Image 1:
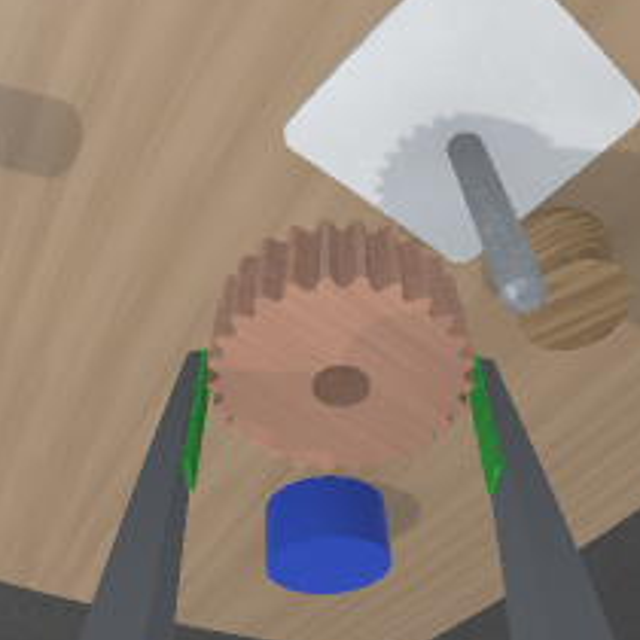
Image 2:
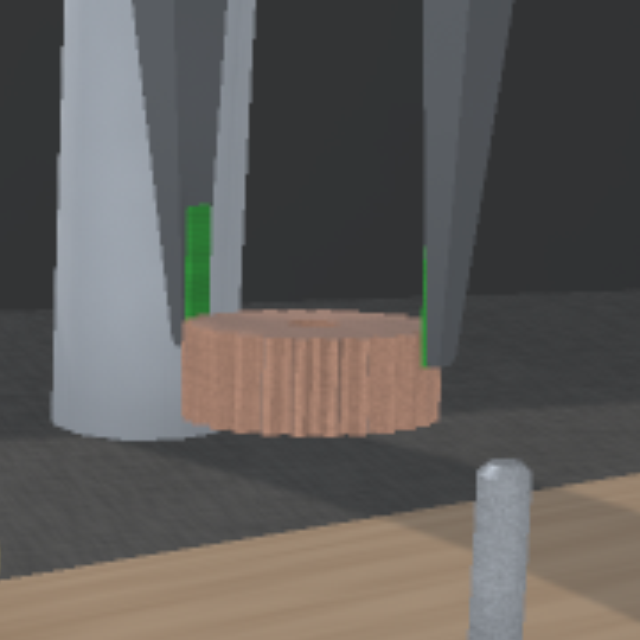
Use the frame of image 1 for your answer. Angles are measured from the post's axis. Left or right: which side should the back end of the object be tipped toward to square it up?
Right
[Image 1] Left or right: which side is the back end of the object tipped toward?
Left
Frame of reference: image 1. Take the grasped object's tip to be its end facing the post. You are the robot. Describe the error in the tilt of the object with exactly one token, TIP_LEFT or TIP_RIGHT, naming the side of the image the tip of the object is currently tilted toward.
TIP_RIGHT
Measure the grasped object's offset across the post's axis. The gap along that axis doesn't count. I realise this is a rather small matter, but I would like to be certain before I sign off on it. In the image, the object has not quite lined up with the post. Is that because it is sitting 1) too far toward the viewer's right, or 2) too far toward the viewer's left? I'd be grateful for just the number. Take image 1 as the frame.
2
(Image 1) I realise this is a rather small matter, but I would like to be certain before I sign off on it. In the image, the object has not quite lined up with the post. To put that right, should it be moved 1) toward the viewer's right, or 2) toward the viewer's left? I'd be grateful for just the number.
1
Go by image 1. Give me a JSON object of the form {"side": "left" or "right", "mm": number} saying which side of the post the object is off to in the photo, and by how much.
{"side": "left", "mm": 36.8}
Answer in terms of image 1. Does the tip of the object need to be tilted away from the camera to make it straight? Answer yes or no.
no
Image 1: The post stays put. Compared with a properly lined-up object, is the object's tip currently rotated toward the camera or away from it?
The tip is rotated 5° away from the camera.
